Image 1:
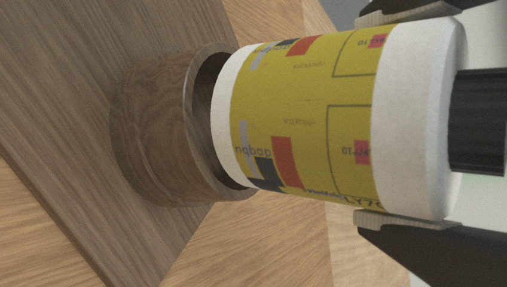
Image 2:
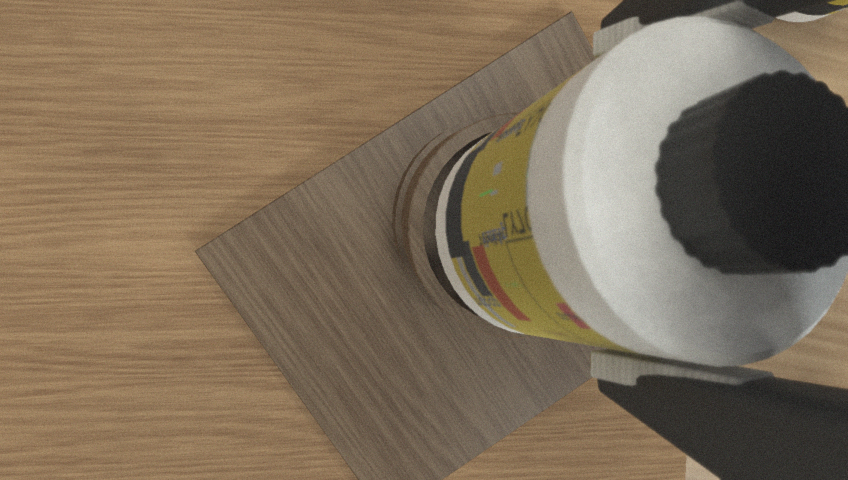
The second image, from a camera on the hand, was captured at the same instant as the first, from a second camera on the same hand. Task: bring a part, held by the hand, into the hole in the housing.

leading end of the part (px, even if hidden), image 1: [257, 117]
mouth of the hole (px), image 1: [237, 121]
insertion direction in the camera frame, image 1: [-0.86, 0.12, 0.50]
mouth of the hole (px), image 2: [521, 227]
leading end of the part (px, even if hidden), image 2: [532, 230]
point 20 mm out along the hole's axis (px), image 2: [543, 232]
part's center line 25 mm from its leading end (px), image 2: [578, 219]
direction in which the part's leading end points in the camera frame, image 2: [-0.26, 0.09, 0.96]
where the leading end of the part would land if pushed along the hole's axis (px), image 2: [521, 227]
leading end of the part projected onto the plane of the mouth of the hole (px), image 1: [237, 120]
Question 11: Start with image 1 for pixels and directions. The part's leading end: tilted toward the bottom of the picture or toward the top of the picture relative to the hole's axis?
up
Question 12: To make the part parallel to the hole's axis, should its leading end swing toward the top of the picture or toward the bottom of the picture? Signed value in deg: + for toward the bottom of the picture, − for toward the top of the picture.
9
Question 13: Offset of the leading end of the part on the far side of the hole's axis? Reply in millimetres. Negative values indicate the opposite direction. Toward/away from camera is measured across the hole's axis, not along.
0
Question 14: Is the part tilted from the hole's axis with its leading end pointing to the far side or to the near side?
far side
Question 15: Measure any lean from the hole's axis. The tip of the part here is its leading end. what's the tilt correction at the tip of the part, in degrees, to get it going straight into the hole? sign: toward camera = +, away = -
+10°
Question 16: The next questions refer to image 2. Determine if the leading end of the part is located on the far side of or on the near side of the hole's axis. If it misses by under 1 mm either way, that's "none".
none
